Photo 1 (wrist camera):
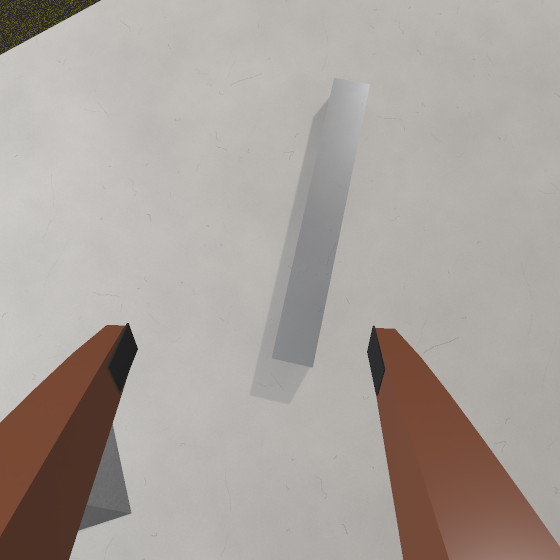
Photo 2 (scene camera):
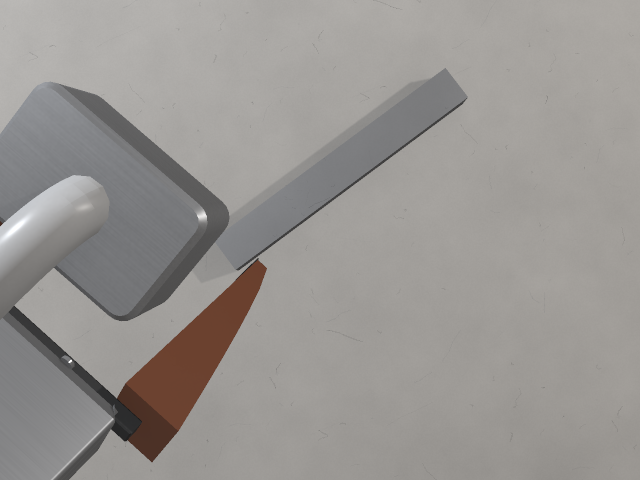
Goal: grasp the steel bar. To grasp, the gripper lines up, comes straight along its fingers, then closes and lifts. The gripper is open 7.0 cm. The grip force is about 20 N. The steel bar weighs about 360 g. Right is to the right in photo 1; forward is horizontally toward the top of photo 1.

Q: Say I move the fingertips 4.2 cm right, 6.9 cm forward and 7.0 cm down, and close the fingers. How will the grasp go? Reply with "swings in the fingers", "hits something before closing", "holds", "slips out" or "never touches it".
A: holds
